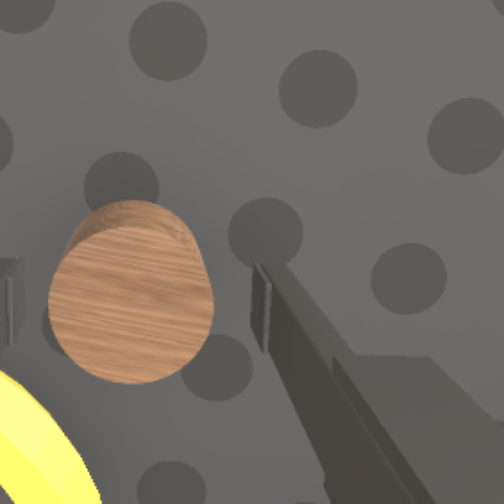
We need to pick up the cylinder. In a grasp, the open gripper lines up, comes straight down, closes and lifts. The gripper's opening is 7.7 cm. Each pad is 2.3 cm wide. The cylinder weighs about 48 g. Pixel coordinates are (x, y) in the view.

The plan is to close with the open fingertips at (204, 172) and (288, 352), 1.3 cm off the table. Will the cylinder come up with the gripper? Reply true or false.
false
